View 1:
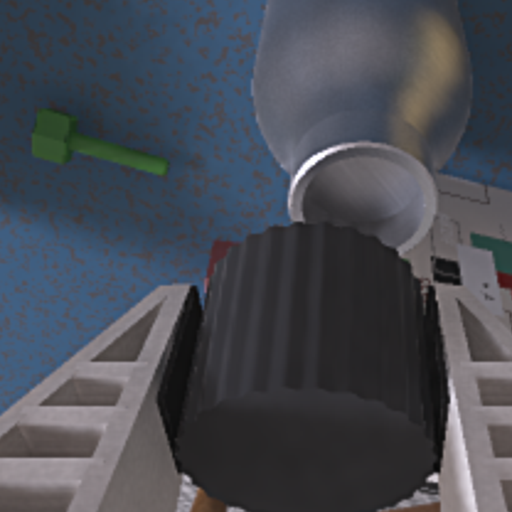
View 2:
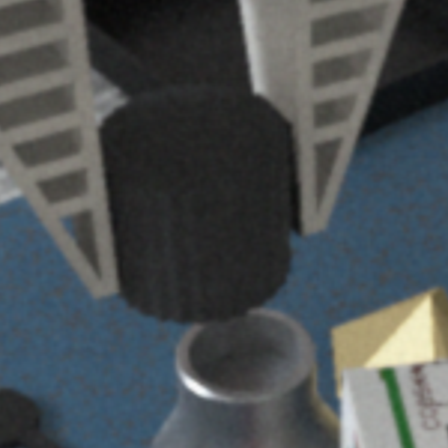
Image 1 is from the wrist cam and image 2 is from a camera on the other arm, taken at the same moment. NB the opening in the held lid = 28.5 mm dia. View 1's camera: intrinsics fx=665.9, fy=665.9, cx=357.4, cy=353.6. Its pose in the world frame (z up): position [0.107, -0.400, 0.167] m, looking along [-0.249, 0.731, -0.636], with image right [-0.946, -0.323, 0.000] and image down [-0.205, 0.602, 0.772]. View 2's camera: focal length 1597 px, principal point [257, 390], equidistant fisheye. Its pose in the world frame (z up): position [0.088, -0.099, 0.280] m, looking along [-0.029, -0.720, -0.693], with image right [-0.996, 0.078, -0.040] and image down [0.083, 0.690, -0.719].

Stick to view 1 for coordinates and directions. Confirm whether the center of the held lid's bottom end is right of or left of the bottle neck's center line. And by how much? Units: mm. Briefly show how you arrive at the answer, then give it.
Leading end at [316, 305], bottle neck at [363, 209]
Gap along the axis ≈ 24.4 mm
Pushed straight on, it lands at [321, 207]
Its miss has a component of 42.0 px left
Scale that way ≈ 5.52 px/mm
Offset = 42.0 / 5.52 = 7.6 mm
=> 7.6 mm left
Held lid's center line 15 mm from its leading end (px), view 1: [311, 381]
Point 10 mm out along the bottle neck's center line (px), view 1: [363, 246]
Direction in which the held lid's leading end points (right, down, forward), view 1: [0.00, -0.77, 0.64]
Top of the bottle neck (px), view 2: [245, 351]
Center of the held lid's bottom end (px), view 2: [200, 264]
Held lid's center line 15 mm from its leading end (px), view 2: [194, 198]
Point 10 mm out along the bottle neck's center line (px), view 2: [242, 312]
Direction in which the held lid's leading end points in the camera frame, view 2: [0.04, 0.72, 0.69]
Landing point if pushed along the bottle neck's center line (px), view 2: [208, 361]
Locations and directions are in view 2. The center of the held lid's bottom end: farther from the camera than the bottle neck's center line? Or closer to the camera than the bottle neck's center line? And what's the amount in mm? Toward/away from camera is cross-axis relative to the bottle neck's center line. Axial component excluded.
2.1 mm closer
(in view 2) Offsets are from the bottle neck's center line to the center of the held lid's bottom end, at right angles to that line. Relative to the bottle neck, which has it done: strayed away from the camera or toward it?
toward
